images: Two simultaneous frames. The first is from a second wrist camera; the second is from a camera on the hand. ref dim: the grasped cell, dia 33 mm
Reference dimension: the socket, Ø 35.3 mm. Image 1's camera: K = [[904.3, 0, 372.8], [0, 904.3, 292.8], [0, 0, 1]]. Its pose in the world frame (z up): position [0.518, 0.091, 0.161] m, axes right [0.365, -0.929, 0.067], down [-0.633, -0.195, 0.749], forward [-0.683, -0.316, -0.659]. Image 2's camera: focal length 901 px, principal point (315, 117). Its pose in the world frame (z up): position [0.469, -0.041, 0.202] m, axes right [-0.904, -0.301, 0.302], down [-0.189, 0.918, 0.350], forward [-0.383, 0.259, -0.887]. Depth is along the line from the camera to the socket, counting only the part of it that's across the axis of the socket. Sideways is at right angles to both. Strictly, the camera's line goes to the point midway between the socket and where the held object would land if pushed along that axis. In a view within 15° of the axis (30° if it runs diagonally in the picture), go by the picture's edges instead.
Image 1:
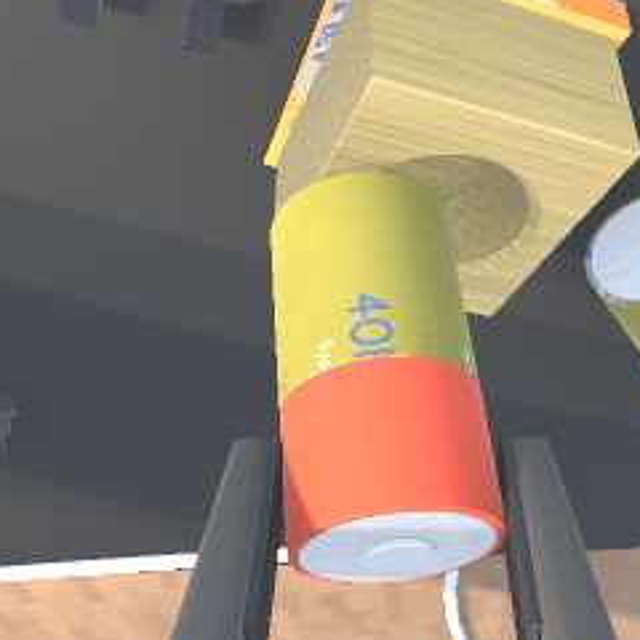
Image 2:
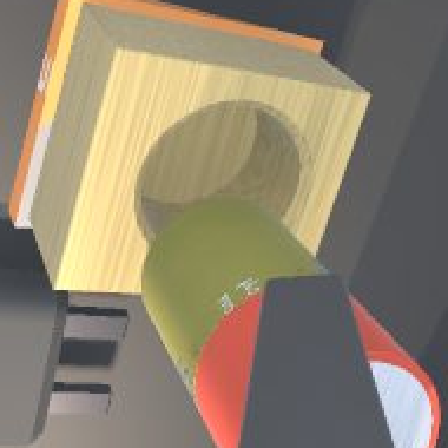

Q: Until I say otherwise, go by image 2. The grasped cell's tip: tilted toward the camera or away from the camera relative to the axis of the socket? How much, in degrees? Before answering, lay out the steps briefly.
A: Tip at (218, 270)
20 mm back along its center line: (252, 317)
If it were straight, that would be at (253, 324)
The difference has a component of 6.3 px toward the camera
At about 4.0 px/mm, that's 6.3 / 4.0 = 1.6 mm
Its tail end leans asin(1.6 / 20) = 5° that way, so its tip points away from the camera
Answer: Away, 5°
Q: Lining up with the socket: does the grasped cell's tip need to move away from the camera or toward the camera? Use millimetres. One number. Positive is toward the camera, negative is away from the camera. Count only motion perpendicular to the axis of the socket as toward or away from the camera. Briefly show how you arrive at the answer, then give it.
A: Image 2: tip at (218, 270), socket at (226, 187)
Image 1: tip at (359, 230), socket at (440, 223)
Let g be the gap along the axis, d the offset away from image 2's camera, and s the offset to the right in image 2
s ≈ -11.3 mm
In image 2 it looks 12.6 mm out along the axis: 0.55 g + 0.83 d + 0.04 s = 12.6
In image 1 it looks 0.0 mm out along the axis: 0.78 g + 0.2 d + 0.59 s = 0.0
Solving: g = 5.4 mm, d = 12.1 mm
Answer: 12.1
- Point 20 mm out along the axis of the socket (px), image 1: (446, 309)
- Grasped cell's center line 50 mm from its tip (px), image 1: (389, 481)
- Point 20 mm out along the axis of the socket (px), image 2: (262, 233)
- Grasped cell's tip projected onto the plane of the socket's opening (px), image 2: (210, 257)
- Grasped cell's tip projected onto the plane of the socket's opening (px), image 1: (359, 207)
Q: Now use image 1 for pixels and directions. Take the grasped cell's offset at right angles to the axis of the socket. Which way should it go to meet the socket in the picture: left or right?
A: Right
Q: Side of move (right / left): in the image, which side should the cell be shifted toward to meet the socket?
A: Right
